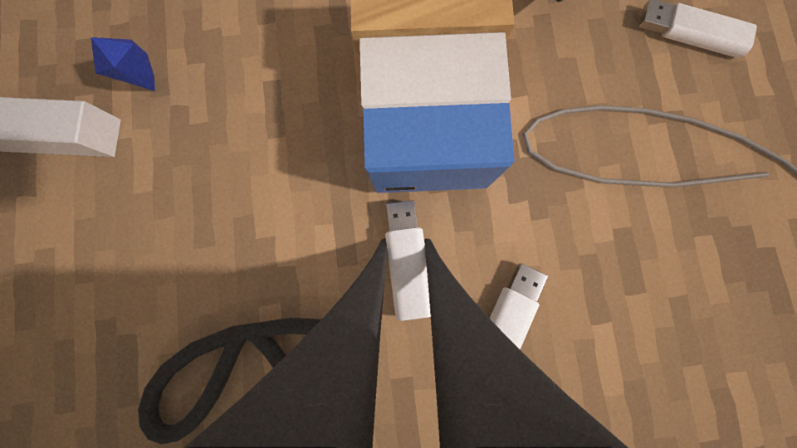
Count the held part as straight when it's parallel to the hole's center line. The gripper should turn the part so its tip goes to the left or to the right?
So the tip goes to the right.

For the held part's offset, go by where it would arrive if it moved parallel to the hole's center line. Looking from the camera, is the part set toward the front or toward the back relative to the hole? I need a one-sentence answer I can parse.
It is set toward the back.

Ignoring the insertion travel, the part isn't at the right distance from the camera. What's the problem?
It's too far from the camera.

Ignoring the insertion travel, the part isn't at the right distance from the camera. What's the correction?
Bring it closer to the camera.
